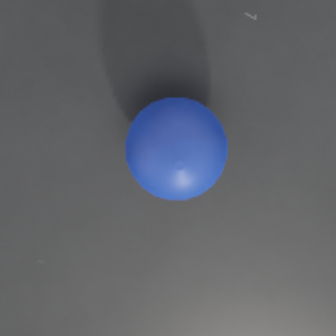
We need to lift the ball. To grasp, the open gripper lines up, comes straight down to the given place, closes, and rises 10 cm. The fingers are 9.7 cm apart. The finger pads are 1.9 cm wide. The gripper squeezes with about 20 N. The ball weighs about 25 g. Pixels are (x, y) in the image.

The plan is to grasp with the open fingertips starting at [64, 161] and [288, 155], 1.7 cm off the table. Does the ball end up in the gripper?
Yes.
